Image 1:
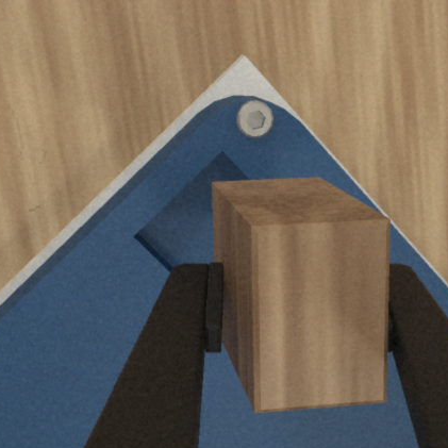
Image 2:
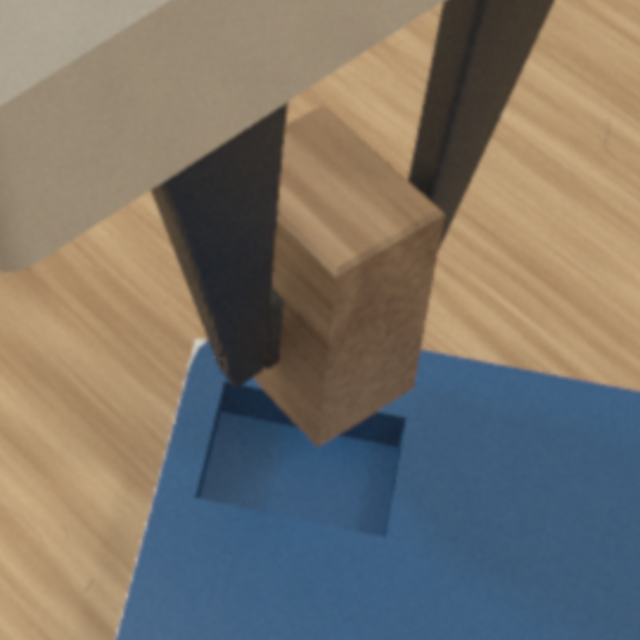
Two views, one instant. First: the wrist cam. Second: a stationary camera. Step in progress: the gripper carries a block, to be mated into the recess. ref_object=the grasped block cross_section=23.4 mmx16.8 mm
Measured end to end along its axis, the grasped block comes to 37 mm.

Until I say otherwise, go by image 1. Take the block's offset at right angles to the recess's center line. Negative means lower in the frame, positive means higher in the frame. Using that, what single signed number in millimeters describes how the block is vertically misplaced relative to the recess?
+3.7 mm
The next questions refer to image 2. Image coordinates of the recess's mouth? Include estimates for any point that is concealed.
(302, 456)
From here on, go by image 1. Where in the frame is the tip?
(266, 252)
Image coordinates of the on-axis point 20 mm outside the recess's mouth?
(253, 281)
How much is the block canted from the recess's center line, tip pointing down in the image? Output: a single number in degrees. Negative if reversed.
2
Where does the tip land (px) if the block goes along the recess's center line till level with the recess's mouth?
(246, 228)
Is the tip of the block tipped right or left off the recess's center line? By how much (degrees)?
1° right
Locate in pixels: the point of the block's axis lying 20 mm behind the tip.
(293, 284)
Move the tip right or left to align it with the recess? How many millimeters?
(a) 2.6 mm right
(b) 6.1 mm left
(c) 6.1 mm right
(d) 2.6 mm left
d
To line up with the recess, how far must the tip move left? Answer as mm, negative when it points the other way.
2.6
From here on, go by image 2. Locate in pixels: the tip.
(312, 365)
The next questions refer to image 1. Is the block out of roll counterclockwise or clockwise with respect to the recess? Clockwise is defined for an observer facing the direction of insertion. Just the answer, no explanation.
clockwise
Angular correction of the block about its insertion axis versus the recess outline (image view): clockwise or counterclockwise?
counterclockwise
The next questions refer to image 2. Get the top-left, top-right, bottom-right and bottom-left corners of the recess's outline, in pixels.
(224, 381), (406, 417), (385, 537), (194, 497)
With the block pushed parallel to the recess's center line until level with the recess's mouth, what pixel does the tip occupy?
(301, 431)
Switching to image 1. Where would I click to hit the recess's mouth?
(232, 249)
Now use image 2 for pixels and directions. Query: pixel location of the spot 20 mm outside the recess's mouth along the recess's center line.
(315, 377)
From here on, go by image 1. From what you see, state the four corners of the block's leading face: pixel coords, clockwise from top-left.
(215, 185), (314, 180), (314, 316), (219, 322)
